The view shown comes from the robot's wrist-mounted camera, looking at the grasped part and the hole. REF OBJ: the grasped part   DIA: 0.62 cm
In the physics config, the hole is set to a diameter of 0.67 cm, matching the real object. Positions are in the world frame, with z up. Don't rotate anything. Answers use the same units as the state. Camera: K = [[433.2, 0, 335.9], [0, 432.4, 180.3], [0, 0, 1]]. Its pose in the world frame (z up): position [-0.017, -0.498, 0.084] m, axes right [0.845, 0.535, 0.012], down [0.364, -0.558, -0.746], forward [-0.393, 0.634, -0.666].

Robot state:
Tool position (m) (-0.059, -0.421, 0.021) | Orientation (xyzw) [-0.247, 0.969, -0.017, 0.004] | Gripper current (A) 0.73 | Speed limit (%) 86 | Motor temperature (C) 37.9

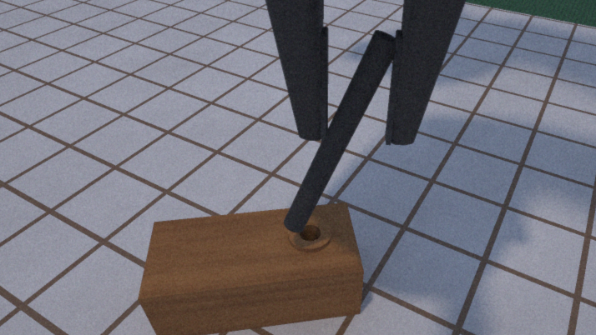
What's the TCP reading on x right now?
-0.059
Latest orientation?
[-0.247, 0.969, -0.017, 0.004]
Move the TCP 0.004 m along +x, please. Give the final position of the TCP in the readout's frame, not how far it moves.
(-0.055, -0.421, 0.021)
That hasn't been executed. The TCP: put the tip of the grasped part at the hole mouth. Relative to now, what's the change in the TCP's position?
(0.000, 0.007, -0.009)
